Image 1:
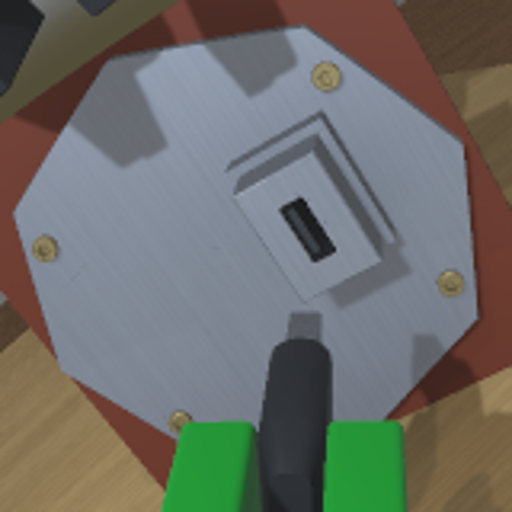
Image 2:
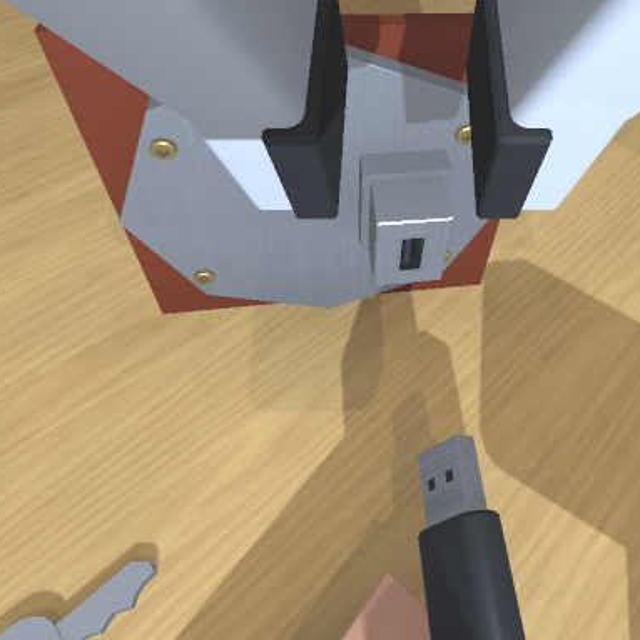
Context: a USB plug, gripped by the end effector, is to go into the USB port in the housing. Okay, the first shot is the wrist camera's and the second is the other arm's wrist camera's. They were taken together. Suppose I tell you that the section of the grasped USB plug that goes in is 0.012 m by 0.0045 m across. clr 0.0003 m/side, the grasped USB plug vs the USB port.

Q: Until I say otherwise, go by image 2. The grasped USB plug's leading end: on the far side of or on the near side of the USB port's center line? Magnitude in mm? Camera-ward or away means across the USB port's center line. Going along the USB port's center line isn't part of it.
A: 3.3 mm to the far side
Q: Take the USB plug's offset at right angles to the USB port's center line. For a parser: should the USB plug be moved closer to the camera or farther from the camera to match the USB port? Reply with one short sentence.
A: It should be moved closer to the camera.
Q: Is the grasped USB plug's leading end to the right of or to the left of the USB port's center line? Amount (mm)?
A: 0.4 mm left
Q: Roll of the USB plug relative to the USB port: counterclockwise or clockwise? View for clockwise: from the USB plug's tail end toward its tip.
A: clockwise
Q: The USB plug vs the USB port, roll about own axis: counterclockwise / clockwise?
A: clockwise
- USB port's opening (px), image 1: [308, 230]
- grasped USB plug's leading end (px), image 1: [306, 347]
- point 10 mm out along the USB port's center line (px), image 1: [305, 250]
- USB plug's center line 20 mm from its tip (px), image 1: [299, 422]
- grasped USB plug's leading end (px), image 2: [444, 446]
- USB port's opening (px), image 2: [411, 254]
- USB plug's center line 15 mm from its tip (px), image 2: [460, 543]
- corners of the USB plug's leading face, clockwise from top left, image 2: [416, 456], [454, 434], [473, 435], [435, 457]
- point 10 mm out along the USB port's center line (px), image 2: [418, 292]
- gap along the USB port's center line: 40.6 mm
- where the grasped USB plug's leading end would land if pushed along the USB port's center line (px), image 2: [411, 262]
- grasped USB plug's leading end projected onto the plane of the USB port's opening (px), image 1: [318, 244]
